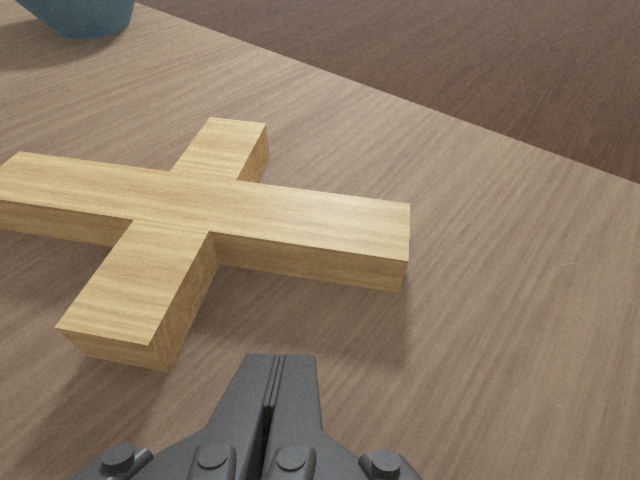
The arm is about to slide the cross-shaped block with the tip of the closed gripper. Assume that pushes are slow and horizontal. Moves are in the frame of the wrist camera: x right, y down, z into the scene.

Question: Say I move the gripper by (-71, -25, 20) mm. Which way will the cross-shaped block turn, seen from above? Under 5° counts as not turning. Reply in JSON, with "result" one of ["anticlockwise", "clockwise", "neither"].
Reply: {"result": "clockwise"}
